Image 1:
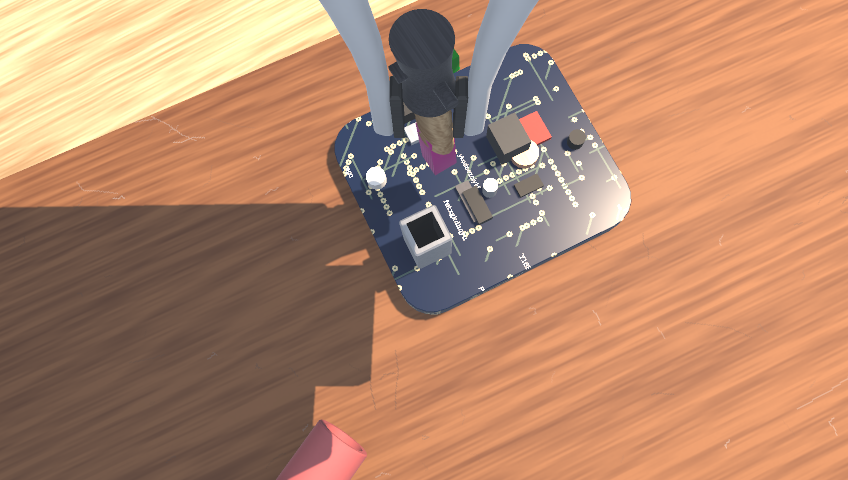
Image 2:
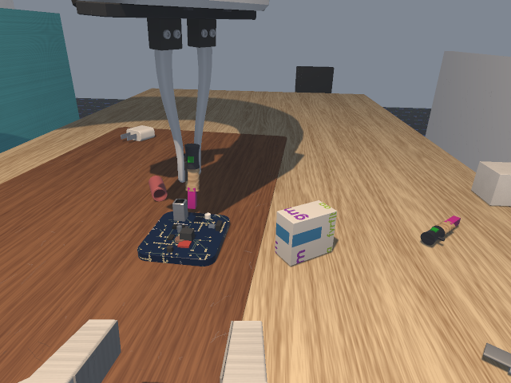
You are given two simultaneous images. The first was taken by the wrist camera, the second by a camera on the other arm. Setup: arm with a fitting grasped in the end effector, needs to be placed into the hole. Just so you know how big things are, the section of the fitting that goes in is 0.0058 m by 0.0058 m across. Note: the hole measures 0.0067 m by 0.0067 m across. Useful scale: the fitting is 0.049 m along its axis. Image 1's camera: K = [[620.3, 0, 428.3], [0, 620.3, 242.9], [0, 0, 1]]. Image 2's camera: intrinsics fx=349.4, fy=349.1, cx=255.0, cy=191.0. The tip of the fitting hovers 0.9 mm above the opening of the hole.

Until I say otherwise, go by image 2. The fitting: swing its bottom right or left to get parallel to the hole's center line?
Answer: right
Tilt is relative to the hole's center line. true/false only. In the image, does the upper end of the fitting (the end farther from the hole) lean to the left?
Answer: false
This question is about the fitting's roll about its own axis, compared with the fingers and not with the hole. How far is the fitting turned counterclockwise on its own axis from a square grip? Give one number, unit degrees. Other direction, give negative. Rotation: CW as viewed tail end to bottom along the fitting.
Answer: 30.8
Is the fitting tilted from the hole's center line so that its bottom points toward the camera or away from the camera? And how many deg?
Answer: toward, 0.5°
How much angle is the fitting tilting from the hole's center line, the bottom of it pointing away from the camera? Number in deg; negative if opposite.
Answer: -0.5
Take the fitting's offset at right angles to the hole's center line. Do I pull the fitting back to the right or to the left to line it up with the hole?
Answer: left
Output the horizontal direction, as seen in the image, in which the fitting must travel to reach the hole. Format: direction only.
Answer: left
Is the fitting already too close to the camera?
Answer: Yes
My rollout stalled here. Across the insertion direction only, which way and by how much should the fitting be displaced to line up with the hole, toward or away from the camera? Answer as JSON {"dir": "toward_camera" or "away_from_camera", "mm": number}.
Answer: {"dir": "away_from_camera", "mm": 14.2}
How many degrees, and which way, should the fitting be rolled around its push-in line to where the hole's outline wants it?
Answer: 4.8° clockwise.
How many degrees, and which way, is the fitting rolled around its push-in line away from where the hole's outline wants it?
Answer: 4.8° counterclockwise.
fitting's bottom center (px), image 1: [439, 159]
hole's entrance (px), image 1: [425, 229]
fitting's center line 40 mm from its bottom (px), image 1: [426, 69]
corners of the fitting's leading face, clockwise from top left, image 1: [422, 156], [443, 143], [456, 163], [435, 175]
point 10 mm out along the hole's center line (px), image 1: [423, 218]
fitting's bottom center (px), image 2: [192, 207]
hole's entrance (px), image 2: [179, 201]
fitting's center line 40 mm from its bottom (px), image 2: [192, 157]
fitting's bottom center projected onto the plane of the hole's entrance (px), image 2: [192, 208]
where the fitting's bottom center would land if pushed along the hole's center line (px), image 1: [439, 161]
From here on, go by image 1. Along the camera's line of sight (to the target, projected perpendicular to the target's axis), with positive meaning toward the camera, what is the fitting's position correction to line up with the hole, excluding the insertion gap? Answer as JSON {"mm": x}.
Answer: {"mm": 16.4}
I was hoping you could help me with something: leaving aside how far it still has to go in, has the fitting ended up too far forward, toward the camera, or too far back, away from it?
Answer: back
